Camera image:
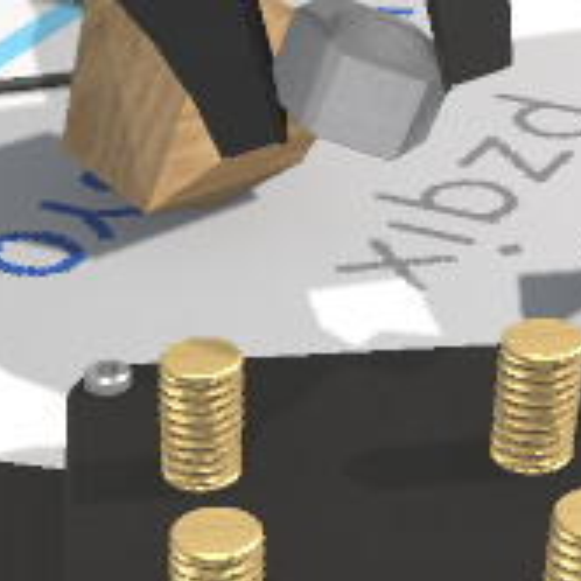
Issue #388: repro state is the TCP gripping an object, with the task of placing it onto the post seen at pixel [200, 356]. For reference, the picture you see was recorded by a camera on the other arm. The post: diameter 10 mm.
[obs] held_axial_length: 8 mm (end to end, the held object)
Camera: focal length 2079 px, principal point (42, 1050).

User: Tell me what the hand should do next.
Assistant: Swing the object's upper end 21.3° left, pivoting on its lower end. Move the object 15.5 mm left and 0.7 mm away from the camera. Then slide it straight on.

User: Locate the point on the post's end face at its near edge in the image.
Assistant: (199, 376)

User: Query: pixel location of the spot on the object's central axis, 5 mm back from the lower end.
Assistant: (364, 70)

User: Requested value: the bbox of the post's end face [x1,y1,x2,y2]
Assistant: [159, 336, 242, 376]

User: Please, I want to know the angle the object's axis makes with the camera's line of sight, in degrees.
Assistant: 70.6

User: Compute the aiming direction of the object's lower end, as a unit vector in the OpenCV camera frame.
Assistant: [-0.30, 0.65, 0.70]

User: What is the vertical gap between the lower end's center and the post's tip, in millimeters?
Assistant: 27.2

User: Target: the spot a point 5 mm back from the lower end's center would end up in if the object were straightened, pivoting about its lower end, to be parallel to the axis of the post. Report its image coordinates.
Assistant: (346, 67)

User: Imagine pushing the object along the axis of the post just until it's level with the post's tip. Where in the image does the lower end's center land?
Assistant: (335, 356)
